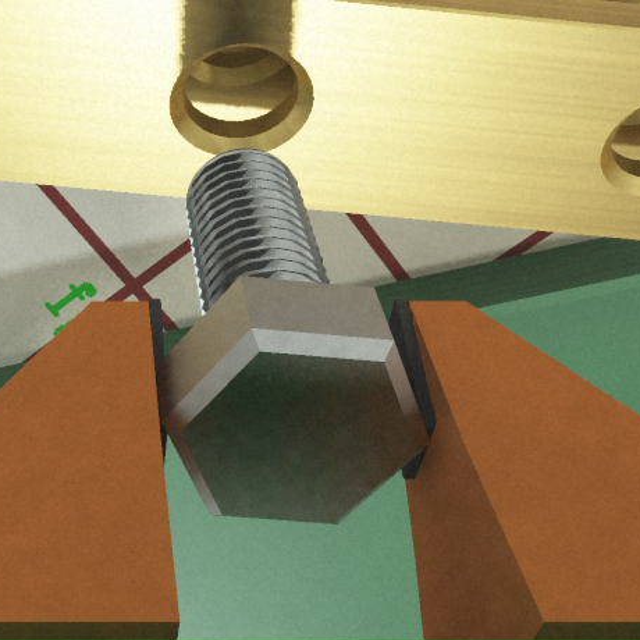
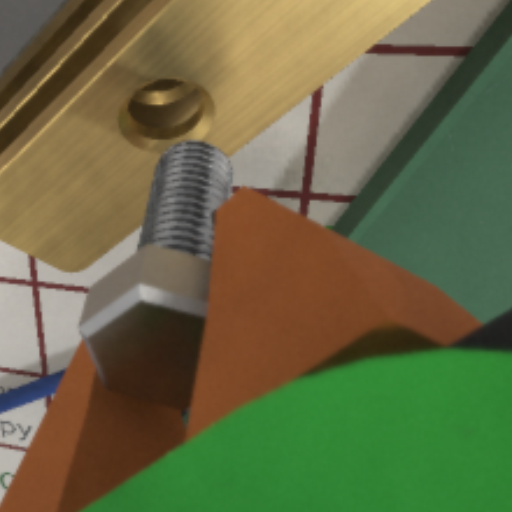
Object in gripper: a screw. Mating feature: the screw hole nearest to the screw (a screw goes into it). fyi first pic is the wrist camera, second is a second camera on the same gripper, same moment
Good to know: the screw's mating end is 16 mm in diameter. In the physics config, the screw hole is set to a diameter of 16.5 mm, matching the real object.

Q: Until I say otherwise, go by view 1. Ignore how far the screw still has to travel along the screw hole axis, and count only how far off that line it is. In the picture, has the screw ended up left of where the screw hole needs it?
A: Yes
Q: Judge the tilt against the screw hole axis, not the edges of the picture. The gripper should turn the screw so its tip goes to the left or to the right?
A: So the tip goes to the right.
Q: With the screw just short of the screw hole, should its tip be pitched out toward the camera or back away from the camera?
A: Out toward the camera
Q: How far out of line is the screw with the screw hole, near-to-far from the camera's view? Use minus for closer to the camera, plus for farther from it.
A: +5.8 mm
